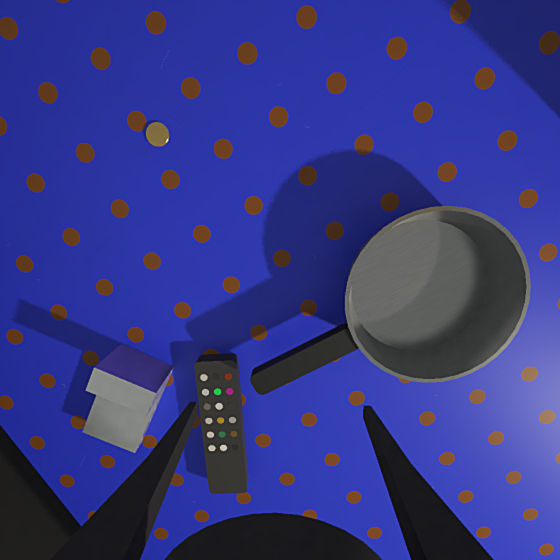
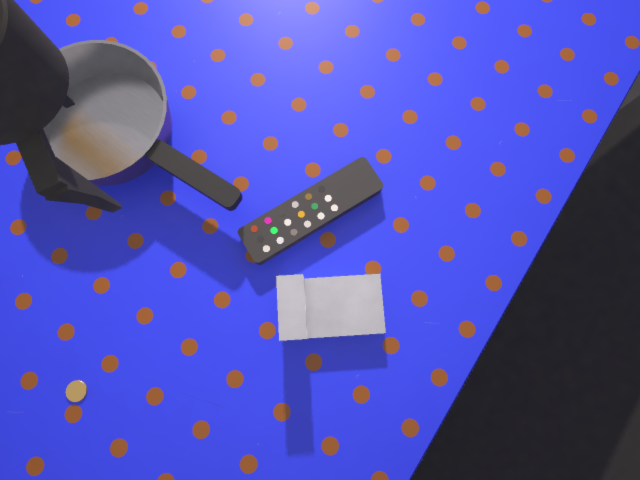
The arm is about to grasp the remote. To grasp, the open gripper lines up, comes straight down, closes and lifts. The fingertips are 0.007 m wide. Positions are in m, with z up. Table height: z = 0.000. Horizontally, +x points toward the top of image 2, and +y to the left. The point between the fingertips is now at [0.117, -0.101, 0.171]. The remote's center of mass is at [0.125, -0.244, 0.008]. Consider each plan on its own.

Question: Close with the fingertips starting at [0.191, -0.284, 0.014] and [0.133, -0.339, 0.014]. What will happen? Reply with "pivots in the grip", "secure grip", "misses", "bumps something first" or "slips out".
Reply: slips out

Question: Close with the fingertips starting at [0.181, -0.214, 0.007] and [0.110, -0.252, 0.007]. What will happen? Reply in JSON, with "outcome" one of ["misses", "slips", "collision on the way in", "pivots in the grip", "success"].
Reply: {"outcome": "collision on the way in"}

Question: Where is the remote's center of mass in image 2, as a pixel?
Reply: [311, 210]
